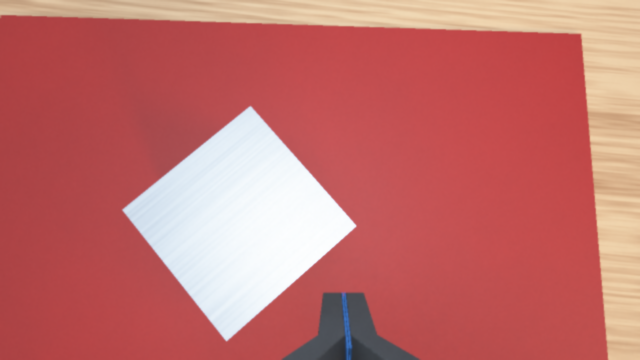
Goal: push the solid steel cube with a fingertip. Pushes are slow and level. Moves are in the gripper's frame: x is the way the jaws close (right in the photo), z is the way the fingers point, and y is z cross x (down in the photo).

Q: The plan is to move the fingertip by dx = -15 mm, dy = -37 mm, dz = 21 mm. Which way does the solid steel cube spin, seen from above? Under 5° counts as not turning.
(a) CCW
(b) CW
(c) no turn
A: a

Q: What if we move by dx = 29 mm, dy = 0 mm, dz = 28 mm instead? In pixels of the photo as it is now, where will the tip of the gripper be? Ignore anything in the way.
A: (403, 271)
